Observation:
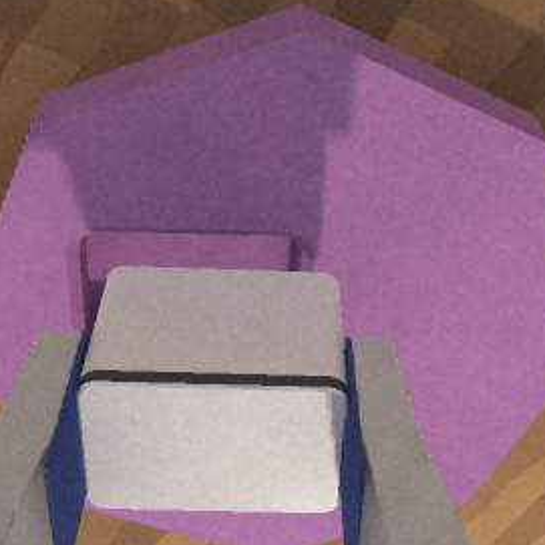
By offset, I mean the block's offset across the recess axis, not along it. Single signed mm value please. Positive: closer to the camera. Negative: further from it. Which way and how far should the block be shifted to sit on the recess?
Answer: -3.1

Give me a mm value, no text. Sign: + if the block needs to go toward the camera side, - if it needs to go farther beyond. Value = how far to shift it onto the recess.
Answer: -3.1

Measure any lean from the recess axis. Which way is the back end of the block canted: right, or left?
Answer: It's canted left.

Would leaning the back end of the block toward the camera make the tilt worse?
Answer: Yes

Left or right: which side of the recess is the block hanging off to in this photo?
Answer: right

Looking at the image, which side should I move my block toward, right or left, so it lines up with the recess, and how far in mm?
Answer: Left, 5.6 mm

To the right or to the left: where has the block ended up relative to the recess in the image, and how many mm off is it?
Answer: To the right, 5.6 mm
